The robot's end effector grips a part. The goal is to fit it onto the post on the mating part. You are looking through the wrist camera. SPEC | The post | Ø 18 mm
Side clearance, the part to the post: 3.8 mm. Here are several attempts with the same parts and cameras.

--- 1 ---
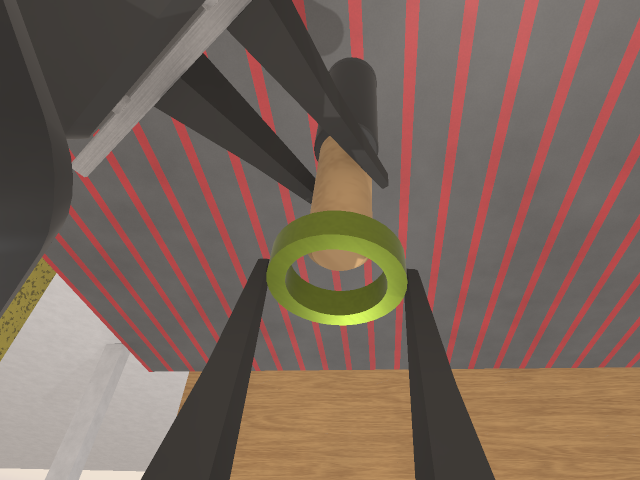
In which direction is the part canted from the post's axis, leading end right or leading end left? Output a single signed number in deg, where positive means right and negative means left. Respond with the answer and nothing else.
0

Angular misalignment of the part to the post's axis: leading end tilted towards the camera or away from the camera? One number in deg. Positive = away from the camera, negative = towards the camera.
0

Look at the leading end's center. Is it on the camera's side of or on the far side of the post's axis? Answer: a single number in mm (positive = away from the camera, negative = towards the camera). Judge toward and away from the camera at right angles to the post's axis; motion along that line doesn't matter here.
1.9

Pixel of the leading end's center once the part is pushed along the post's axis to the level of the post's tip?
[337, 258]

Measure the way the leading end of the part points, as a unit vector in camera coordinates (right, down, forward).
[0.08, -0.70, 0.71]

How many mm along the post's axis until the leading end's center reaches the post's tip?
0.8 mm

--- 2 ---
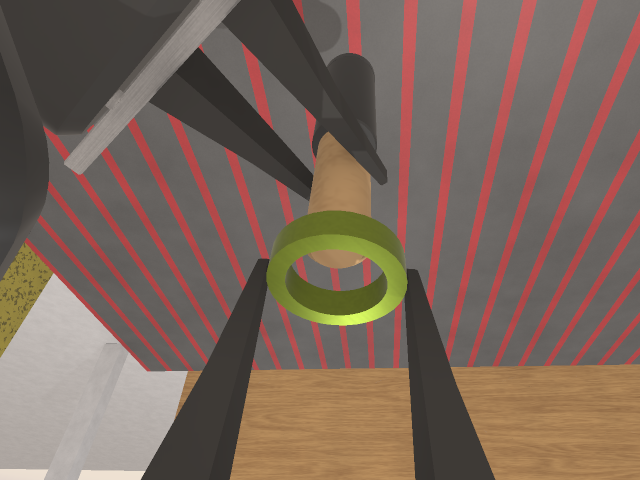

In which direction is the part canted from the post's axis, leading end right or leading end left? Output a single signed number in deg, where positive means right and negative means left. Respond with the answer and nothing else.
0

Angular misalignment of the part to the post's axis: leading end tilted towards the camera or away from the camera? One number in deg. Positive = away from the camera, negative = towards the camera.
0

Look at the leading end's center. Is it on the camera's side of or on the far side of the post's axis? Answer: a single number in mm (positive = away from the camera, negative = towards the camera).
3.6

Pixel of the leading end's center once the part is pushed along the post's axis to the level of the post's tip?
[337, 260]

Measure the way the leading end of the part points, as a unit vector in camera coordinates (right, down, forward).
[0.08, -0.70, 0.71]

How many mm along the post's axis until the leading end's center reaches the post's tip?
0.2 mm

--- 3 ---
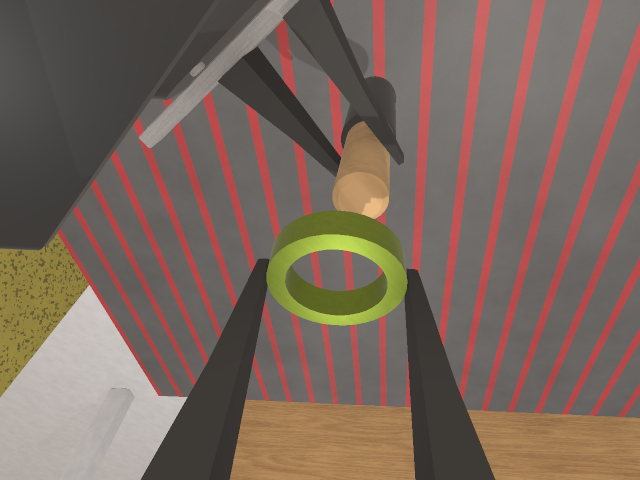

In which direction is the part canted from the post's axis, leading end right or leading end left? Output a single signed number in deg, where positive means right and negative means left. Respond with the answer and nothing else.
-4

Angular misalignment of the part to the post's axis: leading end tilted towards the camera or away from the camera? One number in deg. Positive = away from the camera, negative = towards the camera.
-8

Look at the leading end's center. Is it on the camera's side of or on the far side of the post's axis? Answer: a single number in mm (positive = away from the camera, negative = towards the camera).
3.4

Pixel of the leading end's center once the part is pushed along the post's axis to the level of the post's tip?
[346, 208]

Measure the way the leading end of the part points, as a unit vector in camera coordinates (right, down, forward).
[0.08, -0.70, 0.71]

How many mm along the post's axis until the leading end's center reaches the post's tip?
26.7 mm

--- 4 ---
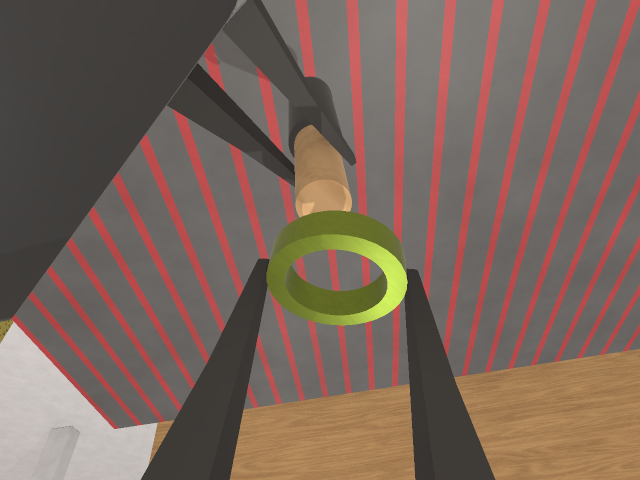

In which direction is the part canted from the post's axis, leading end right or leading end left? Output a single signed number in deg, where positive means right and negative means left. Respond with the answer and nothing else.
9

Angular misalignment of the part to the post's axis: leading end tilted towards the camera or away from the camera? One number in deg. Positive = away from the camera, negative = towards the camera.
-7

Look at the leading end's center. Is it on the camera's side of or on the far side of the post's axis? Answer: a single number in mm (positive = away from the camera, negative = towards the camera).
0.8

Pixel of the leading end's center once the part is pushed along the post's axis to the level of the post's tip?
[329, 209]

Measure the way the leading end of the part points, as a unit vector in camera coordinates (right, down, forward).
[0.08, -0.70, 0.71]

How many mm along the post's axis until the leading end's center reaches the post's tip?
25.2 mm
